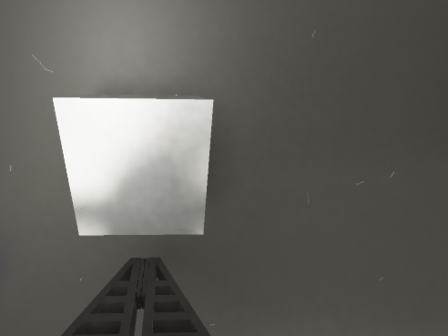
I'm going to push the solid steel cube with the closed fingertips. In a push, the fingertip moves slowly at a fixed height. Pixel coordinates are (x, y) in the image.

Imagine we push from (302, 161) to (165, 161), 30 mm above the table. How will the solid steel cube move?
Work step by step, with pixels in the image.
In the image, it goes mostly left.
The center of mass is at (143, 157). Projected to the push's height, it's at (142, 161).
The push's line passes through the center of mass.
Pushing left, through the center of mass, slides it with almost no turn.
Answer: It slides along with almost no turn.
